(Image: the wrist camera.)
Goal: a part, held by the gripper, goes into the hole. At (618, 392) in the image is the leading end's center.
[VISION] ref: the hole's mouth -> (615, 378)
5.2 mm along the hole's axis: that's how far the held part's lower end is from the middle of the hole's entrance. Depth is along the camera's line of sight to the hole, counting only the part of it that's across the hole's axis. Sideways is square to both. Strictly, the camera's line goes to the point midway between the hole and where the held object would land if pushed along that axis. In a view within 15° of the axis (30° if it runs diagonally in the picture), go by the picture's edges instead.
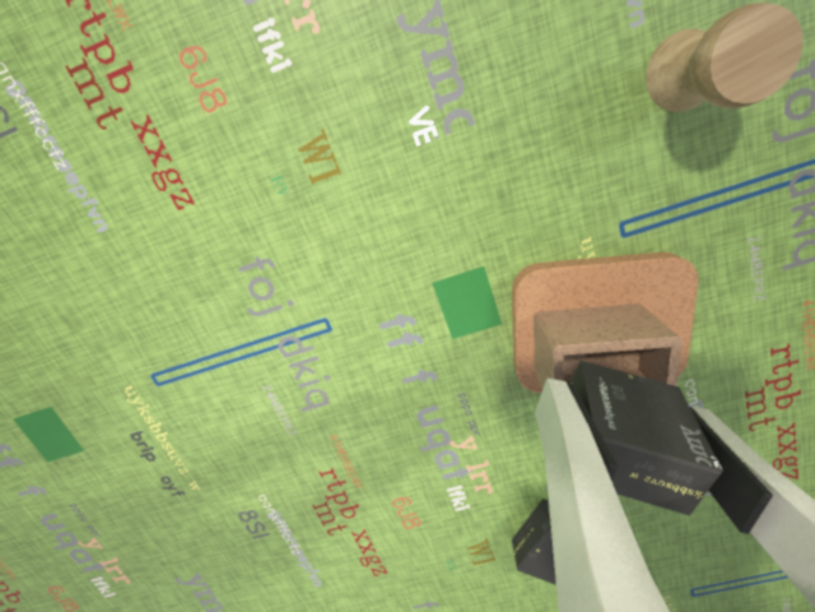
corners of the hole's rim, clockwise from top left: (563, 355), (671, 346), (665, 401), (562, 408)
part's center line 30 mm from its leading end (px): (638, 457)
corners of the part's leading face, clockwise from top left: (581, 361), (675, 386), (653, 423), (565, 398)
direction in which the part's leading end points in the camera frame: [0.20, -0.43, 0.88]
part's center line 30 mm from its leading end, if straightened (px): (660, 452)
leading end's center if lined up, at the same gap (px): (621, 386)
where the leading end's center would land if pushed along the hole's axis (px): (612, 384)

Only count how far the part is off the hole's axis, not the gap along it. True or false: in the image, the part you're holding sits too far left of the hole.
True

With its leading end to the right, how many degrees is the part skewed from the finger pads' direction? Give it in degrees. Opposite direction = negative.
9

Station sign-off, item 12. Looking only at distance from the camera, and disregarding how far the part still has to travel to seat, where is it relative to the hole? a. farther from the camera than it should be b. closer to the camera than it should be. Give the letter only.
a

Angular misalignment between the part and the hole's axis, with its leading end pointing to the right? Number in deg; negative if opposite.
11

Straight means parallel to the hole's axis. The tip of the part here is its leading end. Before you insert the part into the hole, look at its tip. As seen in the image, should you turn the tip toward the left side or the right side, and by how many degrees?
The left side, 11 degrees

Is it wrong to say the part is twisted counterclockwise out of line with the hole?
Yes

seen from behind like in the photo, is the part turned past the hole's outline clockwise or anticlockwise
clockwise

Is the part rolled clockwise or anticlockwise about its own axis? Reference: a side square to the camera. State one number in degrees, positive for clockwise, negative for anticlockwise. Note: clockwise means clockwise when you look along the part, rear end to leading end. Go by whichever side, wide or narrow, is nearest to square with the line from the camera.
34
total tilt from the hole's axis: 11 degrees
